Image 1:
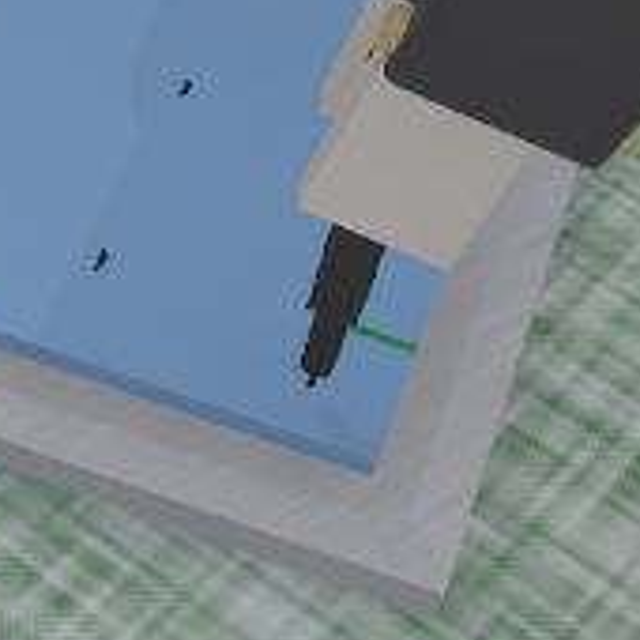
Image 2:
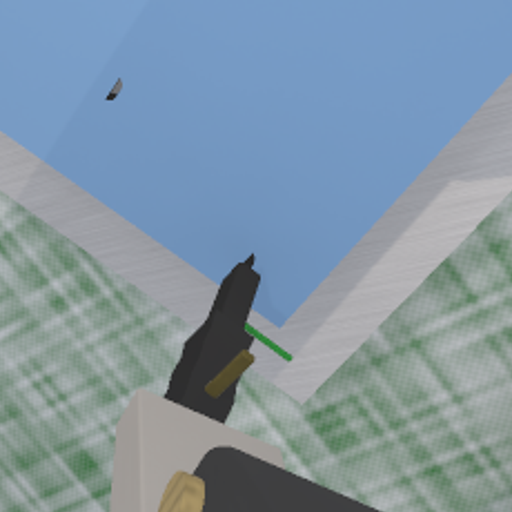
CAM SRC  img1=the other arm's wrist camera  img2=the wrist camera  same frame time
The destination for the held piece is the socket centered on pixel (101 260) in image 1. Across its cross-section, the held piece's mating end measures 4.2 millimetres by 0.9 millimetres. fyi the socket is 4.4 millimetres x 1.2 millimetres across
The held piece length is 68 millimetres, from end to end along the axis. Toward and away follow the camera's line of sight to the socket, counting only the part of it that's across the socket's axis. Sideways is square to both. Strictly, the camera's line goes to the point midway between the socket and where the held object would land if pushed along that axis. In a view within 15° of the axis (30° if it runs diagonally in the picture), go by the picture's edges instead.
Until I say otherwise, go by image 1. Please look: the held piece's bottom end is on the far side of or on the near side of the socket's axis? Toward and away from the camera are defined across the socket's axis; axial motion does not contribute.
near side
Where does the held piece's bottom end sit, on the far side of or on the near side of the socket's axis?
near side
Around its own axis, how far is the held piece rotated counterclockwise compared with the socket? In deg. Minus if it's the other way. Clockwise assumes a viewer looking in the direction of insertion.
-1
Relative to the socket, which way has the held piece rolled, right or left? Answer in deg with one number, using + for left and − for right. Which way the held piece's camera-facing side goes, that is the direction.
1
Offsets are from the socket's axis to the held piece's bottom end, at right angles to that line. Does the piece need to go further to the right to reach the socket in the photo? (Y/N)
N
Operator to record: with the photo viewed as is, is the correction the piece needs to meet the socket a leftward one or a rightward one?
Leftward
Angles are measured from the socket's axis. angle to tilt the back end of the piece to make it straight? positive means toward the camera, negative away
-6°
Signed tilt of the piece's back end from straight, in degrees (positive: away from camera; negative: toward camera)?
-6°
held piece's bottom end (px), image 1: [313, 378]
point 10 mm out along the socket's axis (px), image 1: [112, 207]
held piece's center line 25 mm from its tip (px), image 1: [352, 255]
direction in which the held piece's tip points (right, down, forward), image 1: [-0.02, 0.53, 0.85]
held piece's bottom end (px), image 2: [248, 262]
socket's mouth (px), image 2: [115, 90]
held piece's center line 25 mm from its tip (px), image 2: [205, 376]
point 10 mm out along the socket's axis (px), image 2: [94, 115]
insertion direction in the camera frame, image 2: [0.26, -0.32, 0.91]
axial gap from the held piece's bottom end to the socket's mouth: 2.1 mm
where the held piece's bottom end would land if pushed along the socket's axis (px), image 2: [250, 255]
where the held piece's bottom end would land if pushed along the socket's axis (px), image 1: [309, 389]
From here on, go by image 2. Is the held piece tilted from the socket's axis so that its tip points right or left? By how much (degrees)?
right, 1 degree
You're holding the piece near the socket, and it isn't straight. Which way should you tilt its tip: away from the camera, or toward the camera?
away
